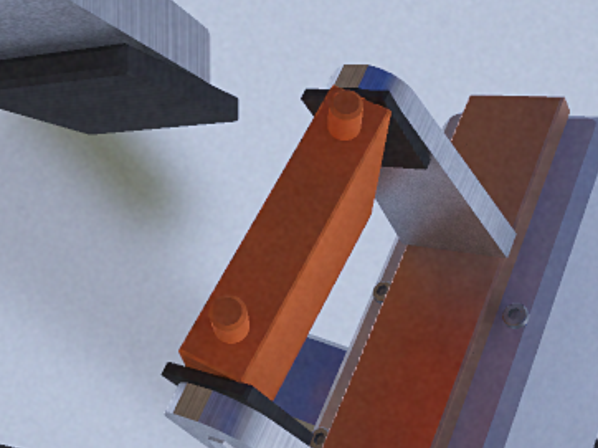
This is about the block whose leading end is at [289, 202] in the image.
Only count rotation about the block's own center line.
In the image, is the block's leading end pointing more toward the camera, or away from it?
toward

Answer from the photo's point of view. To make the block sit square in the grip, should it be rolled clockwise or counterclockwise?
counterclockwise

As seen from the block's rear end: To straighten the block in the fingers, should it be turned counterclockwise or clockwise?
clockwise

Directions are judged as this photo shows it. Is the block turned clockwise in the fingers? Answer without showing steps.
yes
